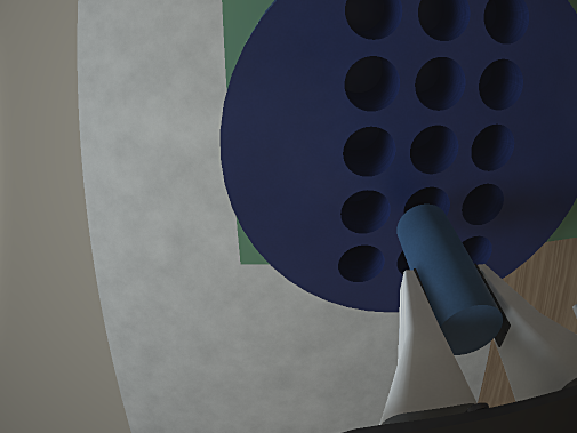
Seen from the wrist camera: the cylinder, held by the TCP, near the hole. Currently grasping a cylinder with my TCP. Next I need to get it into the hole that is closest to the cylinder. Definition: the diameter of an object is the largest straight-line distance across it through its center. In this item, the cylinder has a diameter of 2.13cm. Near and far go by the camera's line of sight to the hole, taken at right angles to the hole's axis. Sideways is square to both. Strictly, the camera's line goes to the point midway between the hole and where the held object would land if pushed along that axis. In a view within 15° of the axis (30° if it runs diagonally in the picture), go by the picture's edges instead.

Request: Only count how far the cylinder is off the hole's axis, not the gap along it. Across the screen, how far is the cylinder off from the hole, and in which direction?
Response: 5.5 mm to the left
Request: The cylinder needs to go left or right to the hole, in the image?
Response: Right
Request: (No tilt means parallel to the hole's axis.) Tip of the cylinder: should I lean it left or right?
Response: Left.
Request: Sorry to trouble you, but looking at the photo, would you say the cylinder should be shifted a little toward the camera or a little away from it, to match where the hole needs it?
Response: away
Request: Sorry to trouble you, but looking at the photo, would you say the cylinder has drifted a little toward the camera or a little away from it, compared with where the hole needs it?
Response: toward
